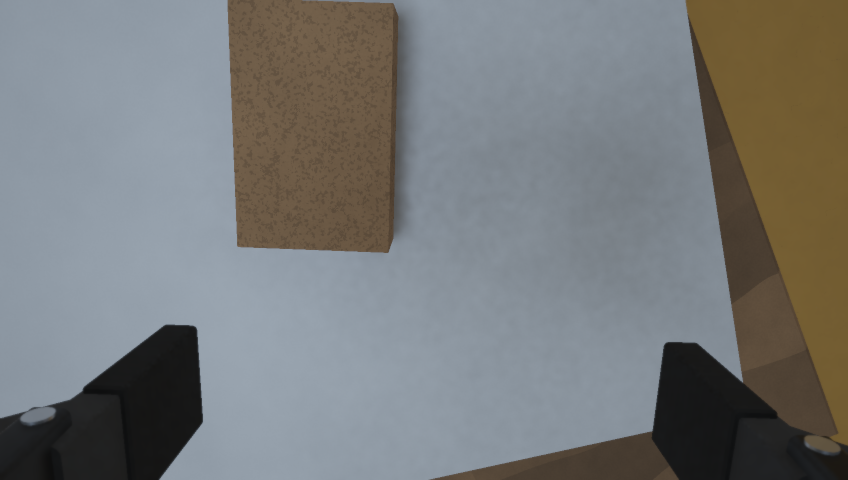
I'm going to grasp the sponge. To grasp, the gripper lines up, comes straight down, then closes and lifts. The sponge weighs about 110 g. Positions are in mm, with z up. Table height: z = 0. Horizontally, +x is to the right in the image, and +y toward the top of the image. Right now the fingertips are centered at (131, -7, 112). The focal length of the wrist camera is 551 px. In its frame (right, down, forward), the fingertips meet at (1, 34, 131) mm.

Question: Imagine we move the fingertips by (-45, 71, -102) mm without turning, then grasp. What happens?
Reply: It's held firmly, and lifts cleanly.
